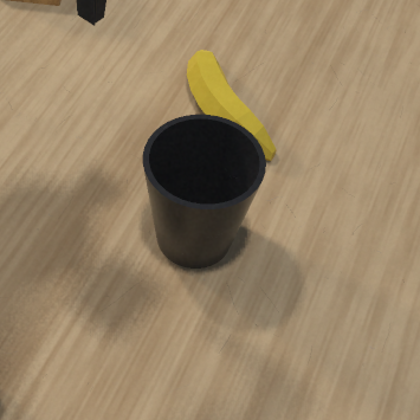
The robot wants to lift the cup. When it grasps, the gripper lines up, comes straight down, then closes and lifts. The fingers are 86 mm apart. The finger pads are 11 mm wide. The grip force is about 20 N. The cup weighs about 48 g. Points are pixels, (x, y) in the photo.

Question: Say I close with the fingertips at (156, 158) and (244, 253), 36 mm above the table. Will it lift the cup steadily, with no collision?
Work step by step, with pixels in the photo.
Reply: Way in: clear.
The fingers overlap it by 40 mm from their tips.
Width at the pads: 65 mm
Once gripped, the pads press on it head-on.
Weight: about 48 g
Center of mass: (198, 203), 1 mm horizontally from the middle of where it's gripped
The pads can hold that.
Answer: Yes.
